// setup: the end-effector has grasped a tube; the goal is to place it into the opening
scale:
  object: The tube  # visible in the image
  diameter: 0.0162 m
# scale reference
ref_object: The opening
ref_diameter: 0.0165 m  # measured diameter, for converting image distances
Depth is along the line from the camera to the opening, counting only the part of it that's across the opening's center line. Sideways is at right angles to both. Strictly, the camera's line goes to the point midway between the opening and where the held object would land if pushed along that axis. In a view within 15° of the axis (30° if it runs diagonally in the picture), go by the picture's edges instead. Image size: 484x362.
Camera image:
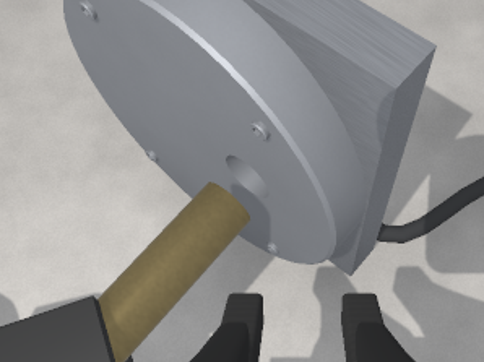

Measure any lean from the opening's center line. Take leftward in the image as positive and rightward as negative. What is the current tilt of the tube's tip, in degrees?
2.1°
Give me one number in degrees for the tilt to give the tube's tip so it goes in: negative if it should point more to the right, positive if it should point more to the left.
-2.1°
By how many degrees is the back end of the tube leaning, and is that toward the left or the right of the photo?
2.1°, toward the right.
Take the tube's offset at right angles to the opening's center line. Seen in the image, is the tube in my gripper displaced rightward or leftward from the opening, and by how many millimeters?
Rightward, 1 mm
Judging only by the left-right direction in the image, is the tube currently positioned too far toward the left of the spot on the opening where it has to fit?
No
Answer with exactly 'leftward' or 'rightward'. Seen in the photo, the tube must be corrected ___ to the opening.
leftward
